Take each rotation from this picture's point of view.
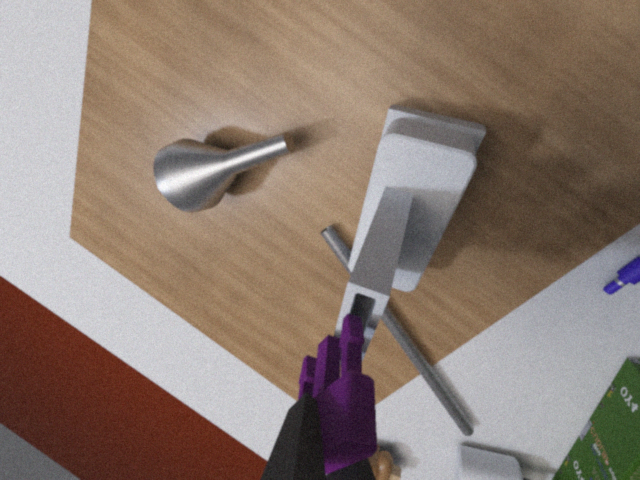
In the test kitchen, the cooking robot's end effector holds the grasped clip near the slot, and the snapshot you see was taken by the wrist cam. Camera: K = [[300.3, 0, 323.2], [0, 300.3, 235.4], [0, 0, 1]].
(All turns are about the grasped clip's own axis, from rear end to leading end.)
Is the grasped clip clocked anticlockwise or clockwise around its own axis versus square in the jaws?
Anticlockwise
